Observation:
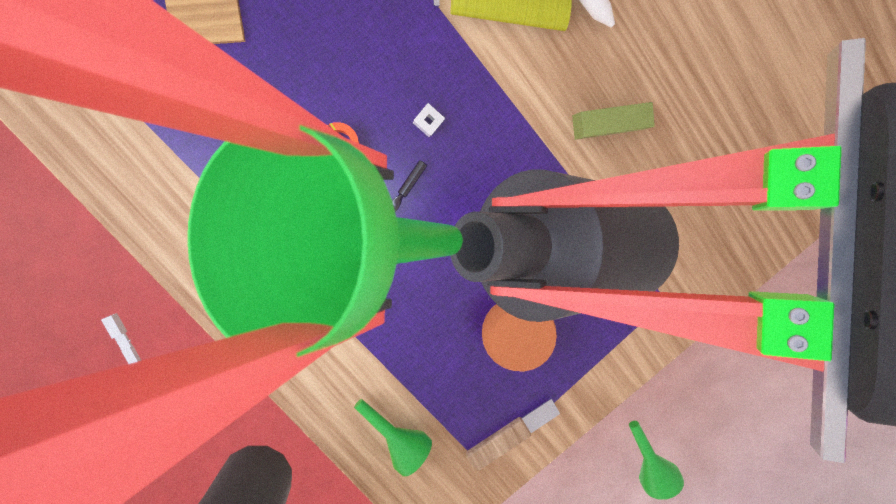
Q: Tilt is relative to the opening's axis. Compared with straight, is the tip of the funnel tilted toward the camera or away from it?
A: The tip is tilted 20° away from the camera.

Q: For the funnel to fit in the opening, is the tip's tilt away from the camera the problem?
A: Yes

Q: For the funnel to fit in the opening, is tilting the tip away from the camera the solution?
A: No

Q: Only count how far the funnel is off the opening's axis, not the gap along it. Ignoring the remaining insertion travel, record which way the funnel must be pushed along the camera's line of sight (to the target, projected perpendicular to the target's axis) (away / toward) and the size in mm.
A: Toward, 1.3 mm

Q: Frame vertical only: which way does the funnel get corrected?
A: Toward the bottom
